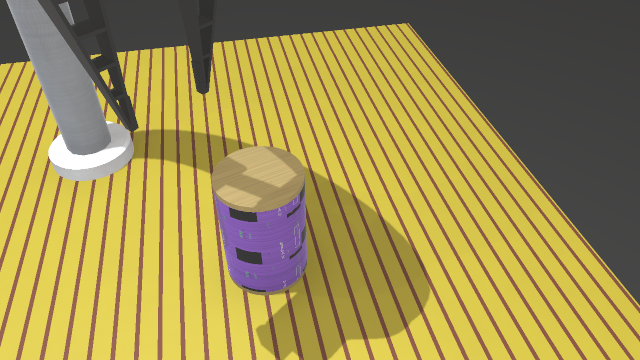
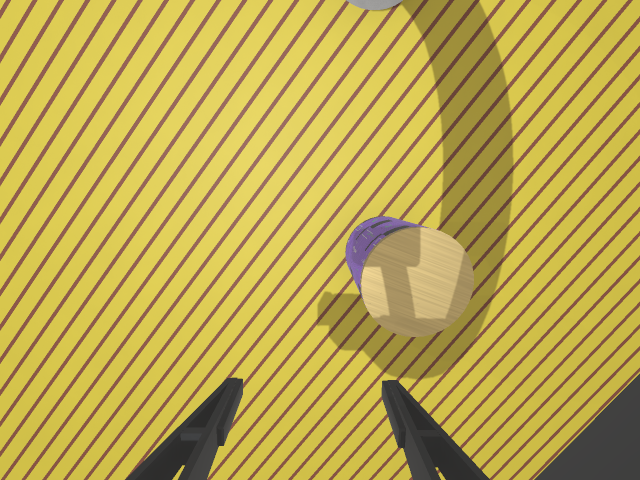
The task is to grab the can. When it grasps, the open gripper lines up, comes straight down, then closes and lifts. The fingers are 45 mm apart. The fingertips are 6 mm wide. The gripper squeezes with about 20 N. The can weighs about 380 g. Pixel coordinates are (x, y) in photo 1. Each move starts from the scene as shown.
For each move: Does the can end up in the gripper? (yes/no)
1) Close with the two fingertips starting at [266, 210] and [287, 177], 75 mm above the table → no
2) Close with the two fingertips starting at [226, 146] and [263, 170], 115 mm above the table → no
